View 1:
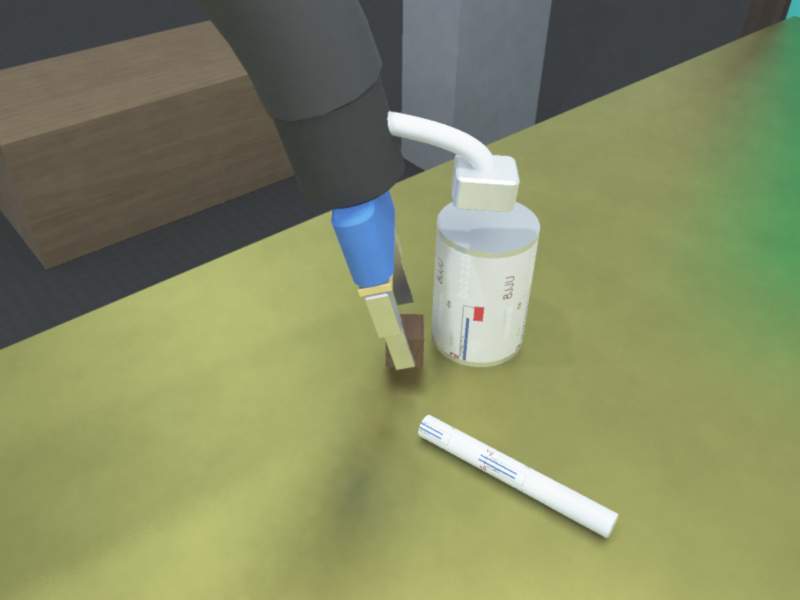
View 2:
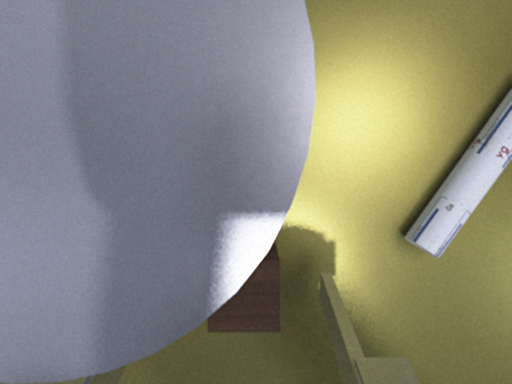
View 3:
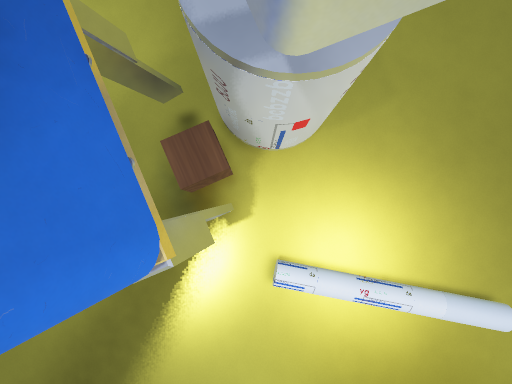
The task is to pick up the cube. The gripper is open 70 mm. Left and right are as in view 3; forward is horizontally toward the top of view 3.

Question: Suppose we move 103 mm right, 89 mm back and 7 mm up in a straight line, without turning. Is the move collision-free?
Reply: No.
